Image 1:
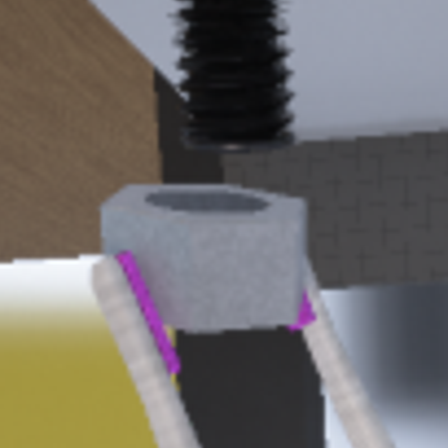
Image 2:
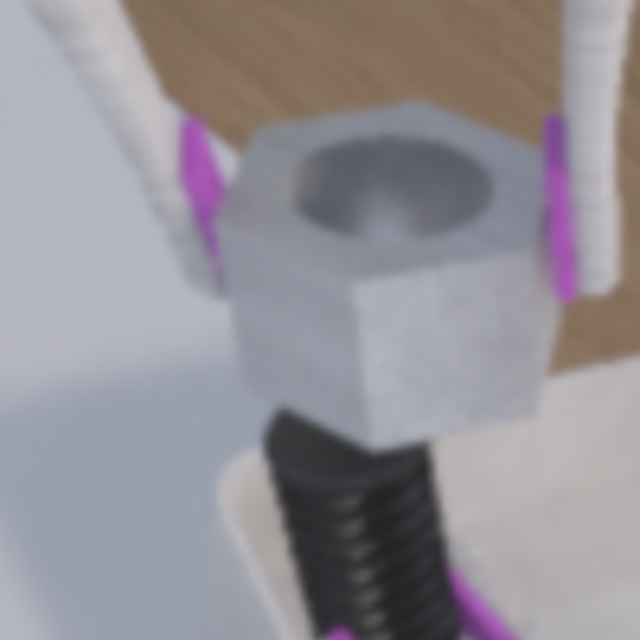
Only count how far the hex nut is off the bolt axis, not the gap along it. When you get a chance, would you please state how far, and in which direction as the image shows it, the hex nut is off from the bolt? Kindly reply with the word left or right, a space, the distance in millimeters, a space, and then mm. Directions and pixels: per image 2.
right 7 mm
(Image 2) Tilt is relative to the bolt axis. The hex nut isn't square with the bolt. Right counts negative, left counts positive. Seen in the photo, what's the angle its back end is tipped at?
-4°
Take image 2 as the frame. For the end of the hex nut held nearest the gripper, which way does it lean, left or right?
right
